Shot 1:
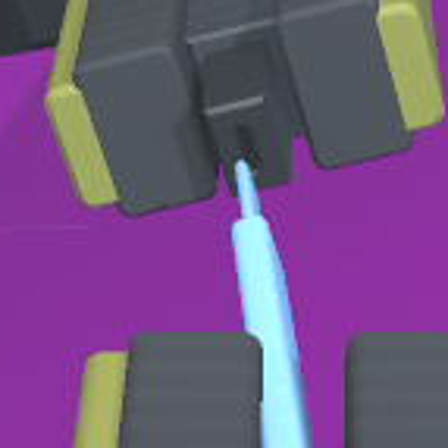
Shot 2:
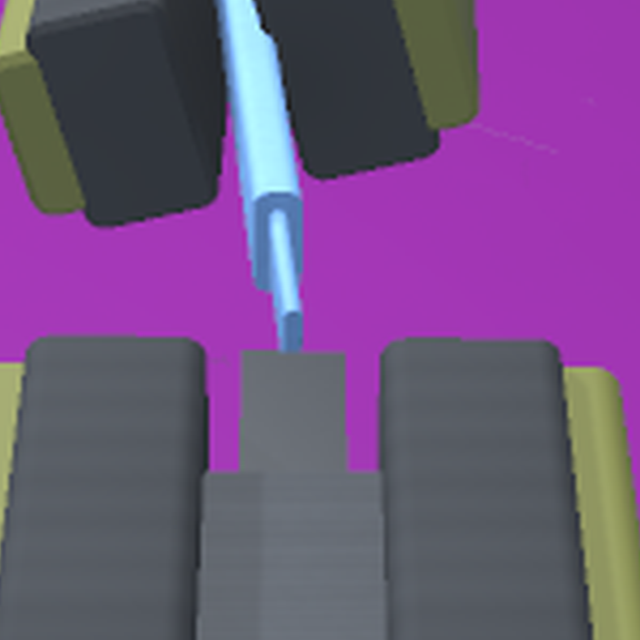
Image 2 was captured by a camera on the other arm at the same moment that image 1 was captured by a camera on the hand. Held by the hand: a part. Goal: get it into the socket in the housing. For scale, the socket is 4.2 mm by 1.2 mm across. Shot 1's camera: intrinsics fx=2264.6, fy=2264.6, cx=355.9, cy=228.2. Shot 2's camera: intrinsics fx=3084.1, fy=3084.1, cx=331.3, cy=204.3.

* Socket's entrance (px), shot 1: [247, 149]
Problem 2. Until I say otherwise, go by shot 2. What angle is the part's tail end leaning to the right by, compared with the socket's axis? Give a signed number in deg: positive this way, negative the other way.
-5
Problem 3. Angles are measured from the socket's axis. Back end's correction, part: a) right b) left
a
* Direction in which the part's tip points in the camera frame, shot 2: [0.09, 0.49, -0.87]
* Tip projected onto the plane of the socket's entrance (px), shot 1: [248, 148]
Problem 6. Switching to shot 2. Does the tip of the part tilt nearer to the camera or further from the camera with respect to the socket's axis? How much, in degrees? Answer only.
Nearer, 4°
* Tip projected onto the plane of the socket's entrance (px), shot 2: [292, 410]
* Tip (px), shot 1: [246, 182]
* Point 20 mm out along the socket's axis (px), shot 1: [241, 276]
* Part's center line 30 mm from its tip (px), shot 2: [252, 75]
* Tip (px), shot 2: [292, 342]
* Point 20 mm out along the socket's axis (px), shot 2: [294, 187]
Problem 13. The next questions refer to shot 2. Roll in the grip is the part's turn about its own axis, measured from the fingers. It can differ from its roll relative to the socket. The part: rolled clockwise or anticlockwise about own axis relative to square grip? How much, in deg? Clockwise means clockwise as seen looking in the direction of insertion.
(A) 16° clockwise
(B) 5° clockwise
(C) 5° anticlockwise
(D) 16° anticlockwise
D
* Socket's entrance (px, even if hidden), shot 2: [293, 411]
